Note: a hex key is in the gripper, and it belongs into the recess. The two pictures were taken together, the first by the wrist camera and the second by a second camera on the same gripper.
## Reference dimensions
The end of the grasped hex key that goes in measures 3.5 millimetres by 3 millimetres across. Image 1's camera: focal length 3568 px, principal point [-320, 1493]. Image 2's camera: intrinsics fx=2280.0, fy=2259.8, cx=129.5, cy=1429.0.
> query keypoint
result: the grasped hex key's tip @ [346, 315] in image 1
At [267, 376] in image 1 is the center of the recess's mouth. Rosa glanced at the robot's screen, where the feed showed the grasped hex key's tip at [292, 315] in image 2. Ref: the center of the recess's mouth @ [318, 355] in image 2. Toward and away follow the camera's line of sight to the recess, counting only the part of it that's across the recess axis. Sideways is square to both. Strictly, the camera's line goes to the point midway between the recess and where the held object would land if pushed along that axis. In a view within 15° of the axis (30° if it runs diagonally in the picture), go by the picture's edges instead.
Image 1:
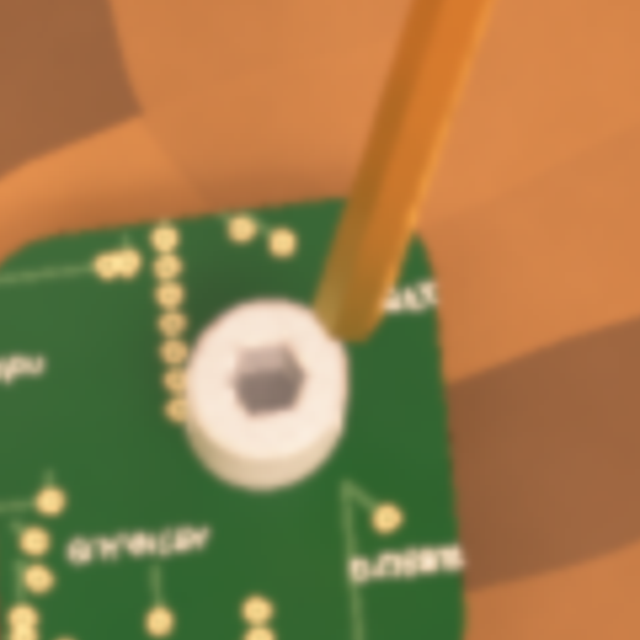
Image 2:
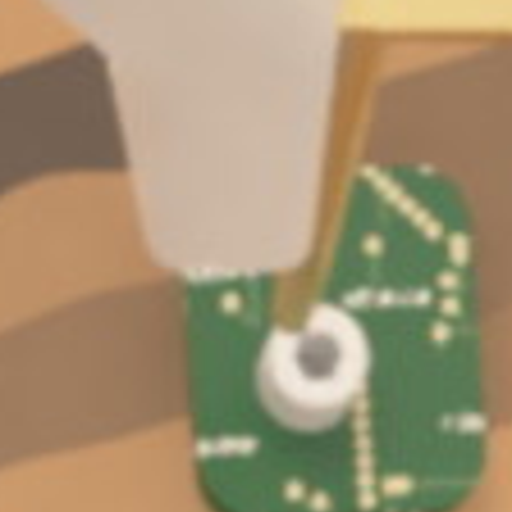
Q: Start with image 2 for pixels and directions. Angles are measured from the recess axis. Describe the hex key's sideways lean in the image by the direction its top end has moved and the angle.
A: Left, 2°
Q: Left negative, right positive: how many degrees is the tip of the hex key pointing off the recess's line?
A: 2°
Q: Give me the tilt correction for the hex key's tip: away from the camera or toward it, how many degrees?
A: Toward the camera, 11°
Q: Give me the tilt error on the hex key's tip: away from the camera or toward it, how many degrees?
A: Away from the camera, 11°
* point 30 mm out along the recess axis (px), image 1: [291, 135]
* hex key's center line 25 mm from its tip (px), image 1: [450, 7]
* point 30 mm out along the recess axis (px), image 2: [404, 182]
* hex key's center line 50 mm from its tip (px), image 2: [342, 101]
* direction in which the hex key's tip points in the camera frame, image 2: [0.01, -0.24, 0.97]
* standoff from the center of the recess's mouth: 0.79 cm
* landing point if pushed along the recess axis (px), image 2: [275, 355]
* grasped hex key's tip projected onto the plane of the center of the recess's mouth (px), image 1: [337, 371]
